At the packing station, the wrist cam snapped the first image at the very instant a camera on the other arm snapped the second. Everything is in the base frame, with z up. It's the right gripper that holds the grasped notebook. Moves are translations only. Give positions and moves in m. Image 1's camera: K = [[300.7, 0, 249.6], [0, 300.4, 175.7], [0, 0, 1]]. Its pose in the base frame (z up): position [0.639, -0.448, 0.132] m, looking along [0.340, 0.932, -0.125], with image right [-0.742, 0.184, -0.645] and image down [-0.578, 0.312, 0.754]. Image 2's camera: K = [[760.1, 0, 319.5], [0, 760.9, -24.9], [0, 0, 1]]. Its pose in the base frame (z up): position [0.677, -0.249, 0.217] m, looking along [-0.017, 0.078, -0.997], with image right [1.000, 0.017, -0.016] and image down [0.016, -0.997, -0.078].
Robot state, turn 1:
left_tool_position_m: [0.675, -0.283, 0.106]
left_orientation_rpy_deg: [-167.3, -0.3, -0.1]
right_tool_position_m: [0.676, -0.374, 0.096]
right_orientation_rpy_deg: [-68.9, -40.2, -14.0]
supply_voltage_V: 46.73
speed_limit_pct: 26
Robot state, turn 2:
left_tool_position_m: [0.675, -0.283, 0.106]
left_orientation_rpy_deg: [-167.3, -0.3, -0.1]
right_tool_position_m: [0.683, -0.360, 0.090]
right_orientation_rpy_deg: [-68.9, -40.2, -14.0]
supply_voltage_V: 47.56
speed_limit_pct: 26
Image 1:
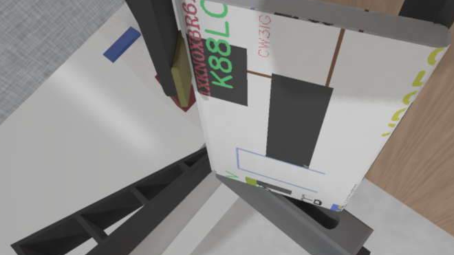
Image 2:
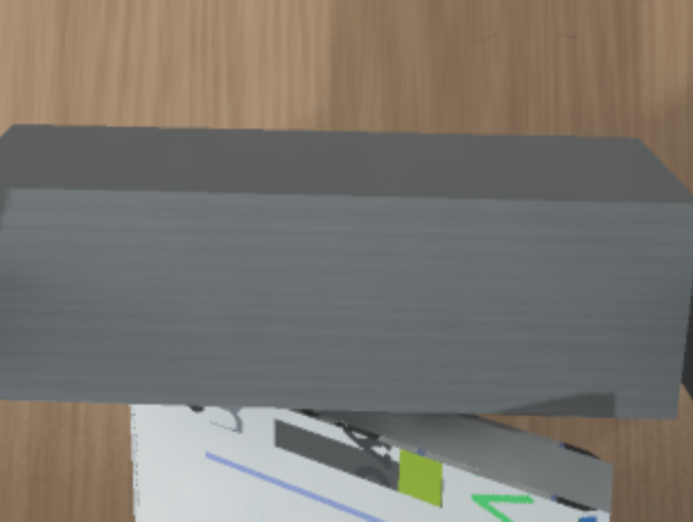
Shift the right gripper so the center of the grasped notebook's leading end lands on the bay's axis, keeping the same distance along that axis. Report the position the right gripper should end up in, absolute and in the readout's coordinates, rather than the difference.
[0.683, -0.359, 0.087]
